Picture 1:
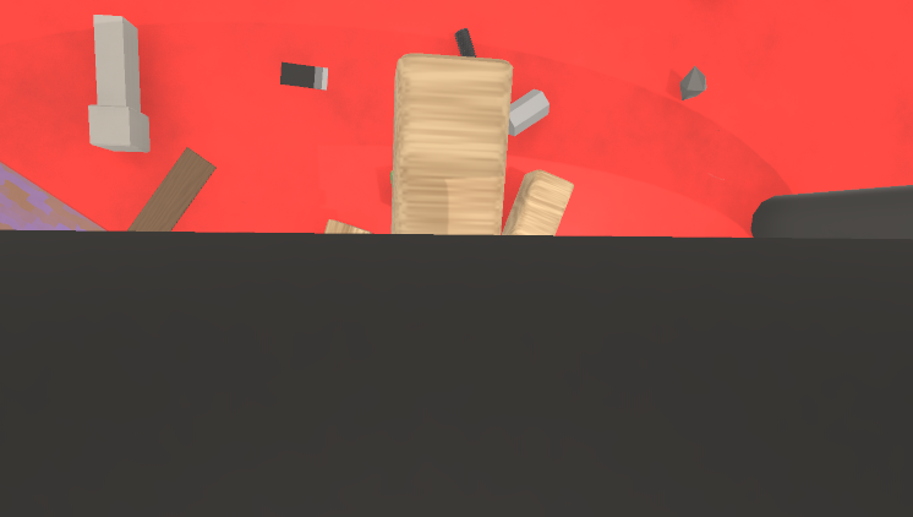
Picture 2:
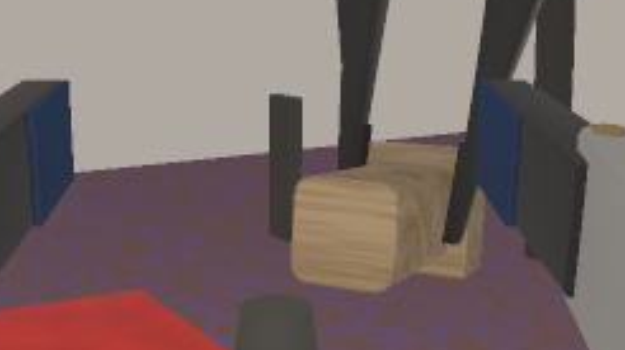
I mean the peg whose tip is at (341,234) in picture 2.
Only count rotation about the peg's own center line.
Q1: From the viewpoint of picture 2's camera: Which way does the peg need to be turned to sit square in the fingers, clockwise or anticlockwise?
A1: clockwise
